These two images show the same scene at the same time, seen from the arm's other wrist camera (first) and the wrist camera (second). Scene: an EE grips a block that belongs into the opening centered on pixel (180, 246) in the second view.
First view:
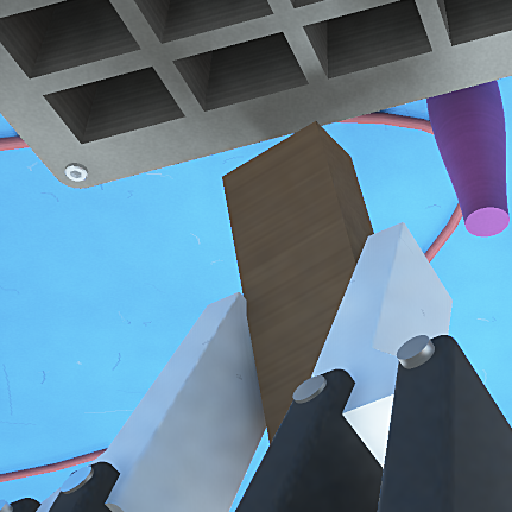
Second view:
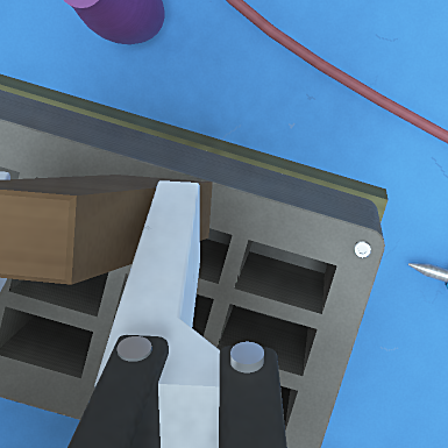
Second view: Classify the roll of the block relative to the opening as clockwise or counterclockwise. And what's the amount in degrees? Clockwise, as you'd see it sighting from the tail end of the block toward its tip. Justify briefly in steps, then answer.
Across its tip, its midline runs from (162, 230) to (165, 181)
Matched to the opening, that would run from (156, 229) to (170, 182)
So it's rolled about 13° counterclockwise
So: Counterclockwise, 13°

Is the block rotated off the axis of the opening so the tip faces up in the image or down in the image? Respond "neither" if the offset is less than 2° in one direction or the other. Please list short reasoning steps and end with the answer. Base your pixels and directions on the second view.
Tip at (163, 205)
50 mm back along its center line: (74, 220)
If it were straight, that would be at (107, 261)
The difference has a component of 39.3 px up in the image
At about 5.51 px/mm, that's 39.3 / 5.51 = 7.1 mm
Its tail end leans asin(7.1 / 50) = 8° that way, so its tip points down in the image
So: Down

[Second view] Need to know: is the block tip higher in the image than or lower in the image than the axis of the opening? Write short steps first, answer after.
Tip at (163, 205), opening at (180, 246)
Gap along the axis ≈ 16.7 mm
Pushed straight in, it lands at (176, 192)
Its miss has a component of 53.8 px up in the image
Scale that way ≈ 3.85 px/mm
Offset = 53.8 / 3.85 = 14.0 mm
So: Higher

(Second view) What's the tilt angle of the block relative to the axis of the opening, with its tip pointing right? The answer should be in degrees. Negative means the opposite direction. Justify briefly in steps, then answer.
Tip at (163, 205)
50 mm back along its center line: (74, 220)
If it were straight, that would be at (107, 261)
The difference has a component of 31.9 px left
At about 5.63 px/mm, that's 31.9 / 5.63 = 5.7 mm
Its tail end leans asin(5.7 / 50) = 7° that way, so its tip points right
So: 7

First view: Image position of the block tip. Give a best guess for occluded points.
(287, 164)

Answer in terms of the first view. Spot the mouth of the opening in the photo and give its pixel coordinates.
(242, 72)

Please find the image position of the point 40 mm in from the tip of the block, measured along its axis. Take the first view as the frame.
(322, 310)

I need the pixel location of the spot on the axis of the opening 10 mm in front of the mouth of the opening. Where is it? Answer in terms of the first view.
(239, 101)

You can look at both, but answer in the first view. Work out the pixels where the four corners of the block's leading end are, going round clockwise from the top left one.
(226, 174), (314, 122), (345, 154), (262, 203)

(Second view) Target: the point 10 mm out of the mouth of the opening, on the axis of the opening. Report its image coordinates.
(173, 256)

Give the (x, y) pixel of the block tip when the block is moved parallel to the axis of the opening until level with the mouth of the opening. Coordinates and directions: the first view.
(289, 115)
